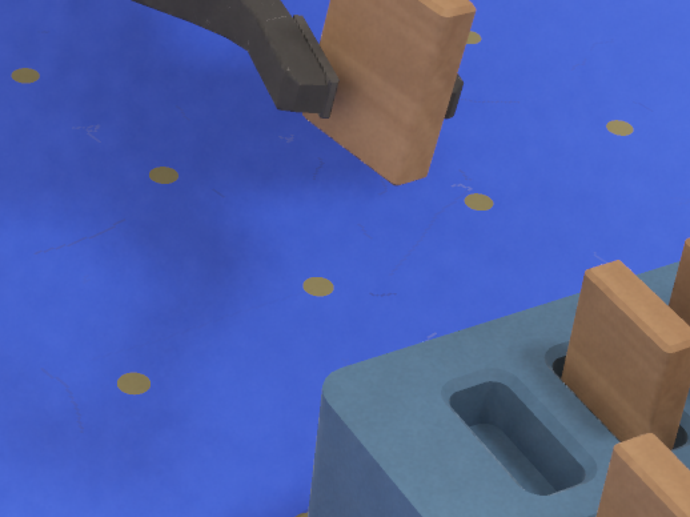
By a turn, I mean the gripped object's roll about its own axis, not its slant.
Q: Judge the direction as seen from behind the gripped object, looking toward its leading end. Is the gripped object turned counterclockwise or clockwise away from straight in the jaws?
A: counterclockwise
